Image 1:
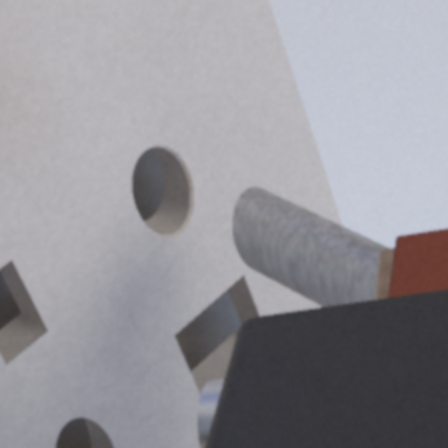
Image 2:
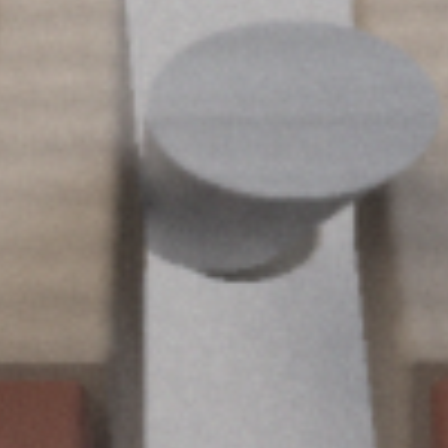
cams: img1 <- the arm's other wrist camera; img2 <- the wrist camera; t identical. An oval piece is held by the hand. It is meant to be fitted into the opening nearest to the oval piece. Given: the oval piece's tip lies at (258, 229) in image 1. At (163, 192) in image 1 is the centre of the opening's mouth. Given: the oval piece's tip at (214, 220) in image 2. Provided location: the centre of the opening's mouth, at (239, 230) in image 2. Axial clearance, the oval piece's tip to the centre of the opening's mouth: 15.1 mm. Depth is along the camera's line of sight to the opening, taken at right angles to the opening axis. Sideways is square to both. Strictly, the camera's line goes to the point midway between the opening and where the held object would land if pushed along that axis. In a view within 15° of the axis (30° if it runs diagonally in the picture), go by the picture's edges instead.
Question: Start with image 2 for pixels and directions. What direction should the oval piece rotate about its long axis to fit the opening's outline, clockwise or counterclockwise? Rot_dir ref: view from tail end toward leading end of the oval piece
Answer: clockwise

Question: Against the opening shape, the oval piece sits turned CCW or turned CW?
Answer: CCW

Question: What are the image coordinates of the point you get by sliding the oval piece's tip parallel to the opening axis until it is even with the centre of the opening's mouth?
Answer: (218, 231)

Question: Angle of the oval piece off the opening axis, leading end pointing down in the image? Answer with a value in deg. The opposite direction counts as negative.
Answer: 1

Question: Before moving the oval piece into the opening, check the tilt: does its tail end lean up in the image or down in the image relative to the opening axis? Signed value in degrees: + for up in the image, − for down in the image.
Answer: 1

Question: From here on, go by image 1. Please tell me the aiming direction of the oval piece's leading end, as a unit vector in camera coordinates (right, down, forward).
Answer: [-0.74, -0.22, 0.63]

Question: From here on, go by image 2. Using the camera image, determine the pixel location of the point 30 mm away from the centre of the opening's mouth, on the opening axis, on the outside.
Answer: (235, 205)

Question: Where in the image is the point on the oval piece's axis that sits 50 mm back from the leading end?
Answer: (277, 128)

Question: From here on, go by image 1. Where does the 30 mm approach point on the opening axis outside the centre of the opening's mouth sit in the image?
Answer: (381, 295)

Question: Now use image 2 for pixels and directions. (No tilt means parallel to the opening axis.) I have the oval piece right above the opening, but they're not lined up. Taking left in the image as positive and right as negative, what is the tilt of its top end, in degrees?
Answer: -4°

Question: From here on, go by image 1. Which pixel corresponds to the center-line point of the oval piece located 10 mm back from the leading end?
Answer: (338, 269)

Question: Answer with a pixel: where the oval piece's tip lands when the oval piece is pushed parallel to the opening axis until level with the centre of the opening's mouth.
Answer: (158, 182)

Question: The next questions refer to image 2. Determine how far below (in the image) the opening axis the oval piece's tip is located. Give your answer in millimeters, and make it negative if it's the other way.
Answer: 0.1

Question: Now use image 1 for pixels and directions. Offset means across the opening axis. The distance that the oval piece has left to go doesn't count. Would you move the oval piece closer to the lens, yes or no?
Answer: No
